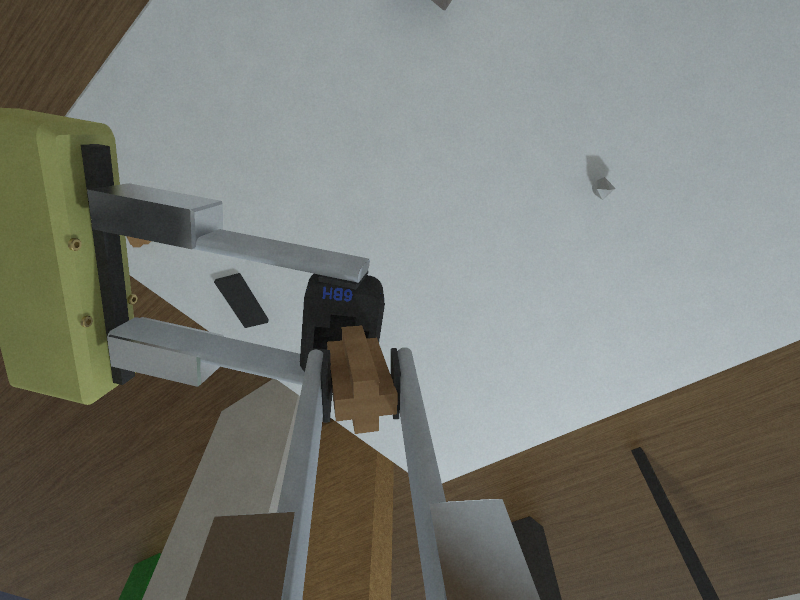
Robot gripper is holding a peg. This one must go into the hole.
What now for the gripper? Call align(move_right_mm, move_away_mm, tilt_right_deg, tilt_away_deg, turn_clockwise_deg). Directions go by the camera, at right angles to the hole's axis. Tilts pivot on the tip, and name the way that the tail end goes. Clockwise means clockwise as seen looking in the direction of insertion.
align(-4.7, -1.9, -7, 2, 7)
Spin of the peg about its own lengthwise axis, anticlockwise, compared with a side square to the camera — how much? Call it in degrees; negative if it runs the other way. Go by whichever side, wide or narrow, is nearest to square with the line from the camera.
-11
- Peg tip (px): [352, 348]
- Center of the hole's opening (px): [340, 339]
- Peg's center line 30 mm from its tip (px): [363, 392]
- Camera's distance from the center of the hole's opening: 16.9 cm
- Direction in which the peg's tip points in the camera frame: [-0.22, -0.37, 0.90]
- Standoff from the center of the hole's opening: 3.3 mm
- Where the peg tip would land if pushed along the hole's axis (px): [352, 344]
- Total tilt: 7 degrees
